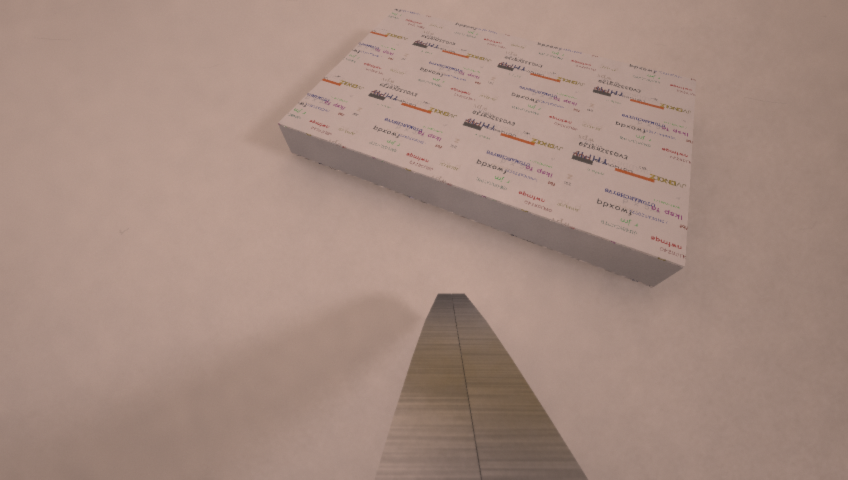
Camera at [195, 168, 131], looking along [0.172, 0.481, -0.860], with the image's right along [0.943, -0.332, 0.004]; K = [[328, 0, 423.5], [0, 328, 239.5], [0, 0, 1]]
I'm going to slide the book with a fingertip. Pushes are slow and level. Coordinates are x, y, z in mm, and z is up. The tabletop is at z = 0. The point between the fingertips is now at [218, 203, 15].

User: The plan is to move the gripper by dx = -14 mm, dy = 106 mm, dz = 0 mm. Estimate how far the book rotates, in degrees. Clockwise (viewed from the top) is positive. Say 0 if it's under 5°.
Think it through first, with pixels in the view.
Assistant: The push goes from [450, 305] to [349, 127].
In the view, it goes mostly up.
The center of mass is at [494, 116]. Projected to the push's height, it's at [496, 108].
The push's line passes left of the center of mass.
Pushing up, left of the center of mass, turns it clockwise.
Answer: 12
